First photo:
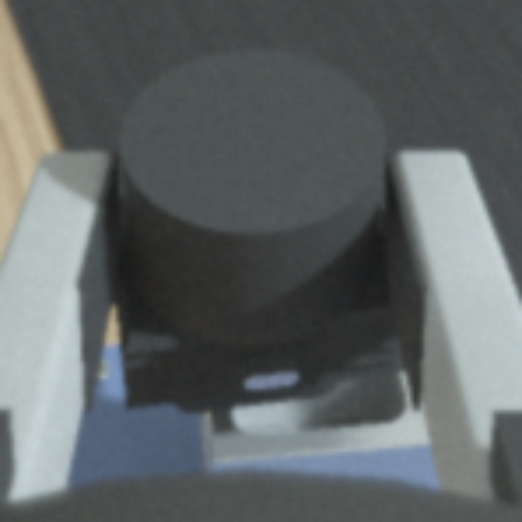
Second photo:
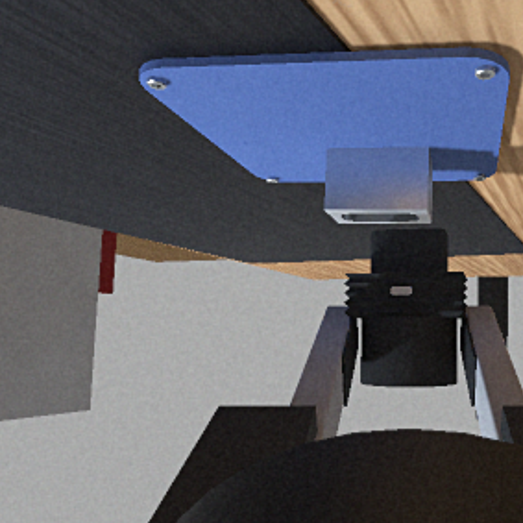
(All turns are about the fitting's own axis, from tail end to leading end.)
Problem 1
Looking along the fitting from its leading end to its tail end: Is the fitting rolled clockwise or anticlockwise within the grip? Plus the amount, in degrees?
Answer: Clockwise, 9 degrees
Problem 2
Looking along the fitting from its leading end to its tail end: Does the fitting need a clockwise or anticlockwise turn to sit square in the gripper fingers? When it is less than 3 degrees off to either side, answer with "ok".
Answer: Anticlockwise
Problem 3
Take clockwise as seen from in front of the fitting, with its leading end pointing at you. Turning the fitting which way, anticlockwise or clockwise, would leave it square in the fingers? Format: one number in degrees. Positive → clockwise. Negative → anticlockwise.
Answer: -9
